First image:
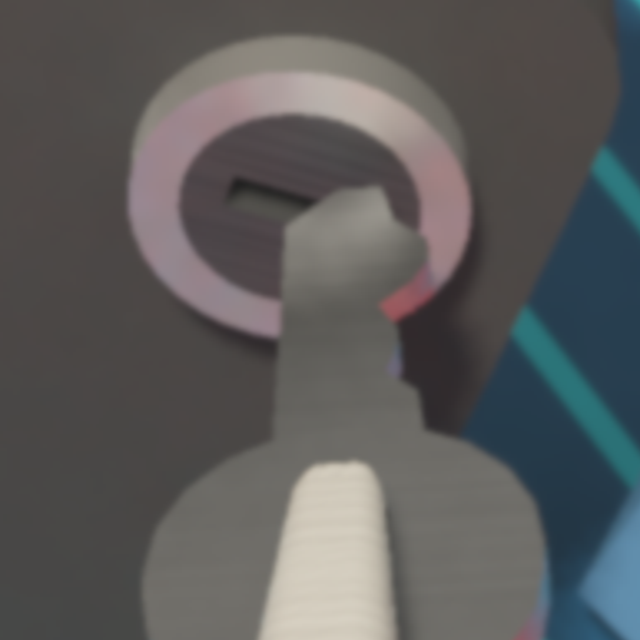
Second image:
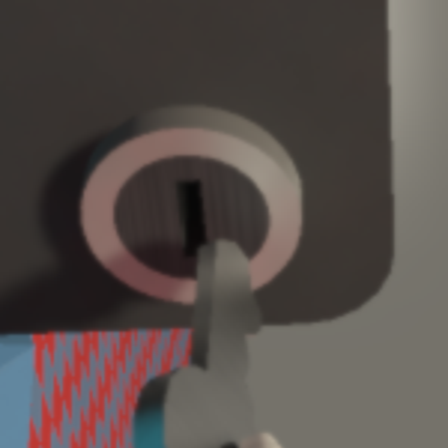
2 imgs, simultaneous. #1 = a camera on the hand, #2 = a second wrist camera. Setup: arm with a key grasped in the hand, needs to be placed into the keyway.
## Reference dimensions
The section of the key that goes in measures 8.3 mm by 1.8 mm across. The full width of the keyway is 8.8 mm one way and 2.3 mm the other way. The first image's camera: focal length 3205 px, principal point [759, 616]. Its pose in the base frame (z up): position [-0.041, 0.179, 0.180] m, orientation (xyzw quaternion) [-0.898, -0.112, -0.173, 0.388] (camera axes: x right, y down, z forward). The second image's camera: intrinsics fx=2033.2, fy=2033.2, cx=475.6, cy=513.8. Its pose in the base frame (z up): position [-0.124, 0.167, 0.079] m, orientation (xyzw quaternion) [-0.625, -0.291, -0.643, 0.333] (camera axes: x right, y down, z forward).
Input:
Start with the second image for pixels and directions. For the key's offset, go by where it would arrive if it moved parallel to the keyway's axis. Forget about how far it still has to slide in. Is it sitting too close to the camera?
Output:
No
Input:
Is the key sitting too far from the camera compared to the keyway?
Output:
Yes
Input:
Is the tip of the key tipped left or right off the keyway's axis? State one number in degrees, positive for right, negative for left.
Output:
1
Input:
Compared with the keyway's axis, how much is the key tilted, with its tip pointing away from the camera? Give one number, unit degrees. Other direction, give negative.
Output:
-1
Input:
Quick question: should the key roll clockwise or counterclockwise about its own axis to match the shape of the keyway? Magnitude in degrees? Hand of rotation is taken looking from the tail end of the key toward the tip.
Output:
clockwise, 26°
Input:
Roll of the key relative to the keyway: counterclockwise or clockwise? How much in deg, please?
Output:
counterclockwise, 26°
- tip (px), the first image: [361, 200]
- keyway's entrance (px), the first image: [300, 210]
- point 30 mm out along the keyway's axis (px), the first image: [280, 566]
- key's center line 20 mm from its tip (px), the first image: [352, 439]
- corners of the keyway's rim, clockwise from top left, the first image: [234, 175], [377, 216], [365, 245], [222, 204]
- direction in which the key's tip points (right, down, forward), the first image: [-0.06, -0.73, 0.68]
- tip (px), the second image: [233, 255]
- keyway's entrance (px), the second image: [192, 219]
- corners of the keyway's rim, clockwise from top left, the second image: [174, 180], [200, 179], [209, 256], [183, 257]
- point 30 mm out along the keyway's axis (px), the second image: [180, 444]
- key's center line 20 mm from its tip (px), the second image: [222, 403]
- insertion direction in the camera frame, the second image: [-0.06, -0.72, 0.70]
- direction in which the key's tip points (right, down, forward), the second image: [-0.04, -0.72, 0.69]
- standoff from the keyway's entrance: 2 mm
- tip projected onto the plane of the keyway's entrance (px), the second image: [233, 240]
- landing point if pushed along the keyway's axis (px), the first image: [362, 177]
